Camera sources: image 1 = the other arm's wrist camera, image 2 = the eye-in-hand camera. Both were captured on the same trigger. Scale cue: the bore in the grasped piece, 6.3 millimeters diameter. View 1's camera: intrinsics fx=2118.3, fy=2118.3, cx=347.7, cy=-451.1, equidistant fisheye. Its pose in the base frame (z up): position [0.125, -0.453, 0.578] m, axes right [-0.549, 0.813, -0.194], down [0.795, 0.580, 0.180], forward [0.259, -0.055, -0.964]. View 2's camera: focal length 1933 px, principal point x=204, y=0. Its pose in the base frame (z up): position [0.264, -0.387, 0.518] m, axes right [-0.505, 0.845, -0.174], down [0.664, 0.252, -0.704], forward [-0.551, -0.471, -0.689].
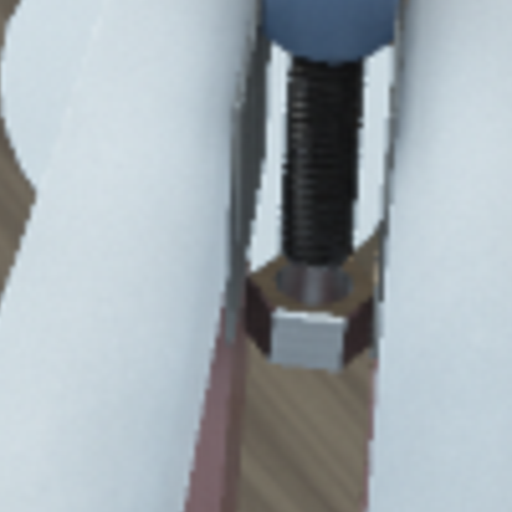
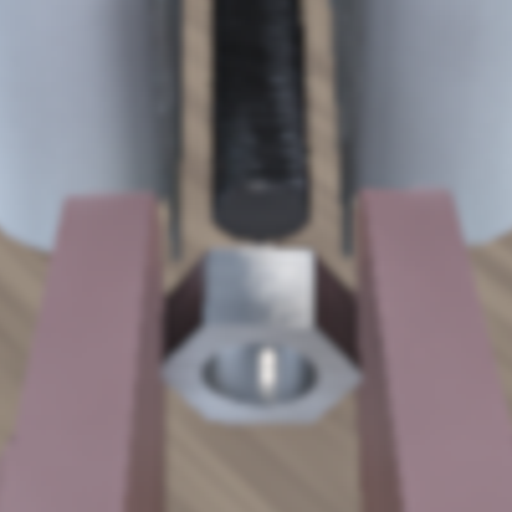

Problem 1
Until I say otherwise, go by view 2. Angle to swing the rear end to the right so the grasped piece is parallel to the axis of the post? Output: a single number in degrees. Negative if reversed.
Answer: 2

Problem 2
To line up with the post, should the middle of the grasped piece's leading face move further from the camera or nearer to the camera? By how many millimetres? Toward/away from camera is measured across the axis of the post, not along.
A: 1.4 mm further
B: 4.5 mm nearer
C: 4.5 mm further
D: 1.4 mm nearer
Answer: D
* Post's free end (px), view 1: x=315, y=250
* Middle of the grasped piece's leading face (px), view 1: x=314, y=282
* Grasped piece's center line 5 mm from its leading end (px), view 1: x=308, y=332
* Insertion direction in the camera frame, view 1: [0.05, -0.96, -0.28]
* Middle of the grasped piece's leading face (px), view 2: x=262, y=295
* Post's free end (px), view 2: x=261, y=217
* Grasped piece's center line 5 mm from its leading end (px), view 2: x=259, y=374
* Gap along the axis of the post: 4.1 mm
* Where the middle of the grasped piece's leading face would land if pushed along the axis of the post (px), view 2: x=261, y=232
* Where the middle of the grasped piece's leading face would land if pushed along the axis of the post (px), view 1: x=316, y=240
